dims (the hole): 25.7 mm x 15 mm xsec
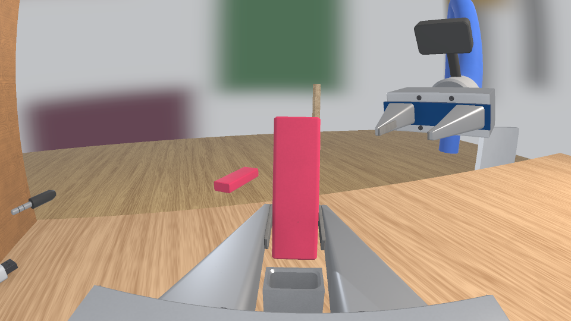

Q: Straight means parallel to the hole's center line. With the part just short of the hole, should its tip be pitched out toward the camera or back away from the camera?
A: Back away from the camera
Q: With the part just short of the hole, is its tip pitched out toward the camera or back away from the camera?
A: Out toward the camera
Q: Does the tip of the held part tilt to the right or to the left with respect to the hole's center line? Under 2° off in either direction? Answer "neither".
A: neither
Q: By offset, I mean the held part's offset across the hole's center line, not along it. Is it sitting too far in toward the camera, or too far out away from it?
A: Too far out away from it
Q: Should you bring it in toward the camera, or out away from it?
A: In toward the camera
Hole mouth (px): (293, 278)
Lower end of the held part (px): (294, 256)
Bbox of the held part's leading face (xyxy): [273, 252, 315, 259]
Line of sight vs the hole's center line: 53°
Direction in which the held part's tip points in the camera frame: [-0.02, 1.00, 0.00]
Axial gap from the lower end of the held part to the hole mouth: 13 mm
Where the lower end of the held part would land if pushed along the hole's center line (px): (293, 276)
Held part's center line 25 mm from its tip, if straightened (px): (295, 212)
